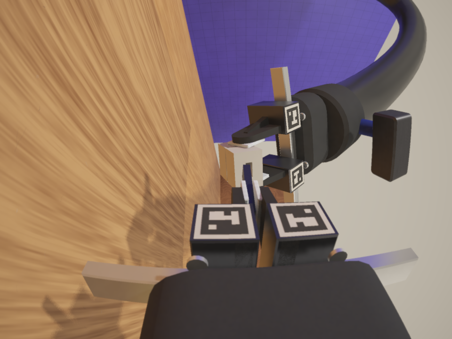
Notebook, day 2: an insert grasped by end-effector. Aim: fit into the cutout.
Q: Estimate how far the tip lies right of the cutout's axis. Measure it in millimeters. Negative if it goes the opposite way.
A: -7
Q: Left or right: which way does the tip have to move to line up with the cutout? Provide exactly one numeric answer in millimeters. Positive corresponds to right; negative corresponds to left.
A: 7
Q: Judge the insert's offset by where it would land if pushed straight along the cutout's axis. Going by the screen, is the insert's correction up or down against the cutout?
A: The correction is down on the screen.
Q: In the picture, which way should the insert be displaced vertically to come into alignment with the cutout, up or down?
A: Down
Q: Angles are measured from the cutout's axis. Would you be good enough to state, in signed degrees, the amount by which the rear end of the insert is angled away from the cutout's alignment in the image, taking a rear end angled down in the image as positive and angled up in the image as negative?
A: +29°
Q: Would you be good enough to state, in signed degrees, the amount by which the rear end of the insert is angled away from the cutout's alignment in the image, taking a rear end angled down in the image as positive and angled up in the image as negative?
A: +29°
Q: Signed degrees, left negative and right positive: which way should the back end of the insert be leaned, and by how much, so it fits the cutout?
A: +14°
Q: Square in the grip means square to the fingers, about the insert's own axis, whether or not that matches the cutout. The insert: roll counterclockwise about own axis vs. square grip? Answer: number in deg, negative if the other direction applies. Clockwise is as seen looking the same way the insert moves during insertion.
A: 0
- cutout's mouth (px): x=249, y=170
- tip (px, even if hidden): x=245, y=169
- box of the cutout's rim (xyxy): [245, 162, 252, 177]
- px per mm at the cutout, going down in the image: 1.9
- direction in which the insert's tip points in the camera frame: [-0.02, -0.71, 0.70]
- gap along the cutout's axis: 13 mm
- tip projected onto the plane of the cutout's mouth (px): x=236, y=162
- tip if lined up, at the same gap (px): x=259, y=177
